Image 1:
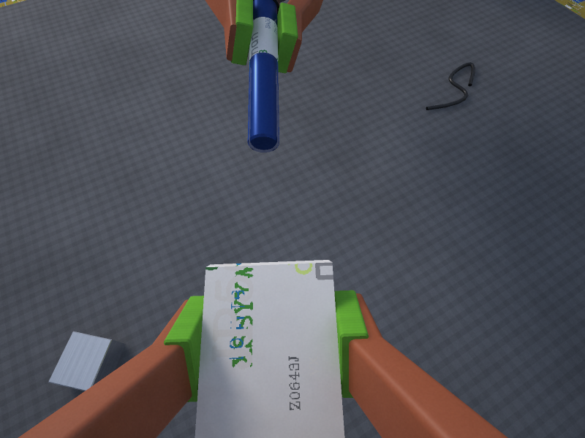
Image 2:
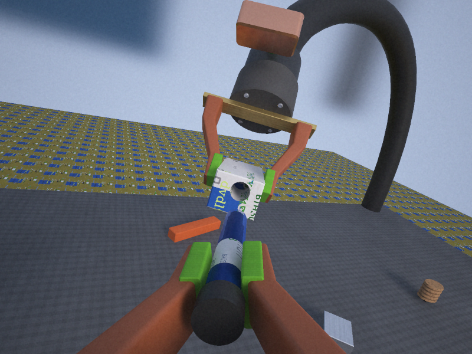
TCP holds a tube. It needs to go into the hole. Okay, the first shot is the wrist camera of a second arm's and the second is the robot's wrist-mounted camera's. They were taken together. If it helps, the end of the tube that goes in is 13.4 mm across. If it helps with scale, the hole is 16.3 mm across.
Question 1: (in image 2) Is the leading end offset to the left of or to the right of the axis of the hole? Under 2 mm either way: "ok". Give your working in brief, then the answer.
Leading end at [235, 219], hole at [240, 191]
Gap along the axis ≈ 53.9 mm
Pushed straight in, it lands at [240, 196]
Its miss has a component of 0.1 px to the left
Scale that way ≈ 1.23 px/mm
Offset = 0.1 / 1.23 = 0.1 mm
So: ok

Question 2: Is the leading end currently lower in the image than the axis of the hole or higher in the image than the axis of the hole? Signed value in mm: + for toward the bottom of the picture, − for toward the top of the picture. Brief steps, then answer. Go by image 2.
Leading end at [235, 219], hole at [240, 191]
Gap along the axis ≈ 53.9 mm
Pushed straight in, it lands at [240, 196]
Its miss has a component of 4.6 px toward the bottom of the picture
Scale that way ≈ 1.19 px/mm
Offset = 4.6 / 1.19 = 3.9 mm
So: 3.9
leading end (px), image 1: [263, 144]
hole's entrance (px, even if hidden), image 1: [264, 269]
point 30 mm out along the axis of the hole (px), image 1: [264, 192]
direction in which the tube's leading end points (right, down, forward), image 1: [0.03, 0.94, -0.35]
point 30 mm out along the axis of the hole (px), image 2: [238, 202]
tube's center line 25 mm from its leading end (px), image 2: [233, 235]
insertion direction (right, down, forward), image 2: [0.06, -0.19, 0.98]
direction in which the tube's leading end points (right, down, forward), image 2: [0.06, -0.19, 0.98]
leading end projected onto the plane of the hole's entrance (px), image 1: [263, 271]

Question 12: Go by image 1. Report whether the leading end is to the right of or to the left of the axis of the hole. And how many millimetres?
0.5 mm left
